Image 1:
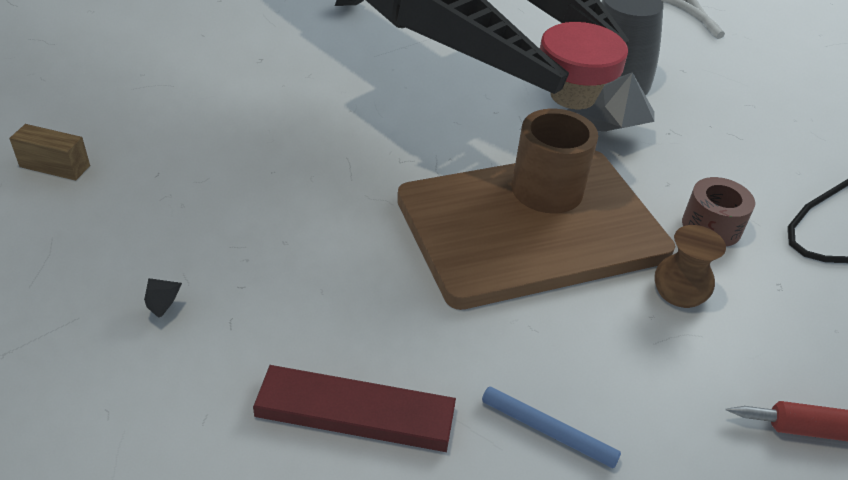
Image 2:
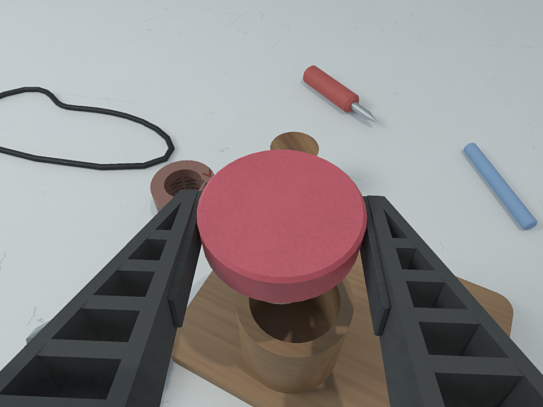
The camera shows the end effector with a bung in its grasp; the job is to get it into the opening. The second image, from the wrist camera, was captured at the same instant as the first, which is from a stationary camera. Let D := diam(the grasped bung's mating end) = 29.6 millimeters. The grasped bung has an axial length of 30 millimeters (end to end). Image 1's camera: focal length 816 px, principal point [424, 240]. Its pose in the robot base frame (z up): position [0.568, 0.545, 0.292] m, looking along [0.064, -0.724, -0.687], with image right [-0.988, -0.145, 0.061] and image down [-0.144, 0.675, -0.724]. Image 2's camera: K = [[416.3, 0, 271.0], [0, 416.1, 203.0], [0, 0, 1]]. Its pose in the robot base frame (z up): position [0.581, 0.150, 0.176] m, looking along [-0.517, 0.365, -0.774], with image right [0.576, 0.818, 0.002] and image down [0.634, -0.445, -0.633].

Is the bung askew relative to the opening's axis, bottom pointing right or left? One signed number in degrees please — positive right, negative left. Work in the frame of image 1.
0
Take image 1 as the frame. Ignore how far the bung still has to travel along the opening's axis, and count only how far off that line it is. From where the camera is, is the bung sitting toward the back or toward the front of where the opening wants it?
back
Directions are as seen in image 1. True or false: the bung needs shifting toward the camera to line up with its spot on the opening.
True
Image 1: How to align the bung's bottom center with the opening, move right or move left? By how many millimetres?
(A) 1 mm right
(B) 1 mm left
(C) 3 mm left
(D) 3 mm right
C
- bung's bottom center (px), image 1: [572, 96]
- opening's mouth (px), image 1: [560, 130]
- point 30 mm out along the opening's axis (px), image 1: [570, 80]
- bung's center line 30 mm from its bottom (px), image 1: [584, 43]
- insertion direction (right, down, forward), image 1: [-0.06, 0.72, 0.69]
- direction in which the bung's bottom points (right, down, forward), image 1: [-0.06, 0.72, 0.69]
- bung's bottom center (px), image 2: [279, 269]
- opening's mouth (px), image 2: [294, 298]
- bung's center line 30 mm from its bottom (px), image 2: [281, 206]
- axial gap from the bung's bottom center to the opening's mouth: 18 mm
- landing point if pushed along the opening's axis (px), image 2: [278, 297]
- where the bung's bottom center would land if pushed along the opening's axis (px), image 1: [566, 126]
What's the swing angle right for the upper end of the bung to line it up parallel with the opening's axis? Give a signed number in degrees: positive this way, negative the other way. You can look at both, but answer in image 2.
0
